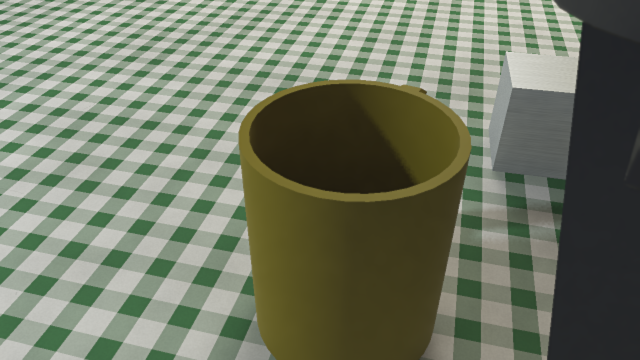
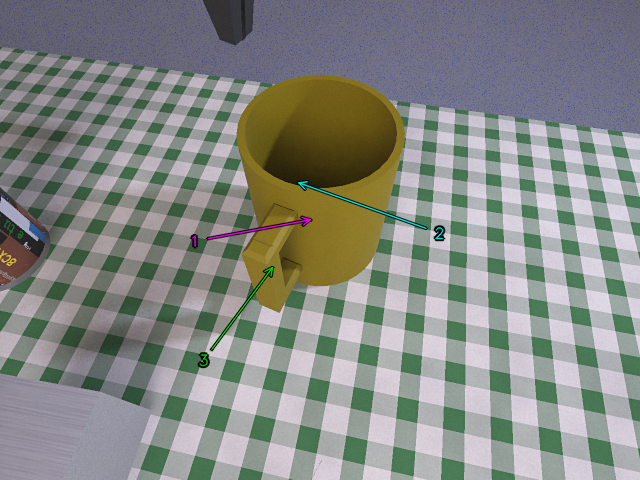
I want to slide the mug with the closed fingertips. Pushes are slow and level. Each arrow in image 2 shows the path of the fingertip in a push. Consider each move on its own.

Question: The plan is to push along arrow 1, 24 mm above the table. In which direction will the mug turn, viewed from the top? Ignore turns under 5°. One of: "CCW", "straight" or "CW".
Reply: straight

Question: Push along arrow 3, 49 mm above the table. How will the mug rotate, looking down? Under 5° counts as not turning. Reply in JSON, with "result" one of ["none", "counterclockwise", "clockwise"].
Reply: {"result": "none"}
